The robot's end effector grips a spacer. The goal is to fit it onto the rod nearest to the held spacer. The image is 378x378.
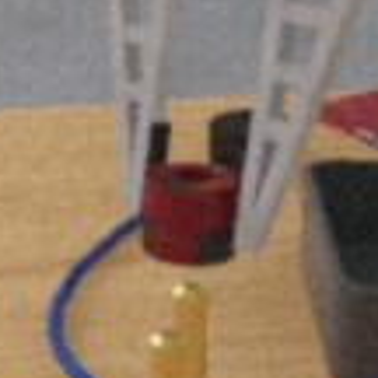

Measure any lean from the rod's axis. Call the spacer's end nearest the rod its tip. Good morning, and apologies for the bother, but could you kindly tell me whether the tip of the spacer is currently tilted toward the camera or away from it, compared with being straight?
Toward
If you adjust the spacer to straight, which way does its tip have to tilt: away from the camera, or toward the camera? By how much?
Away from the camera, 4 degrees
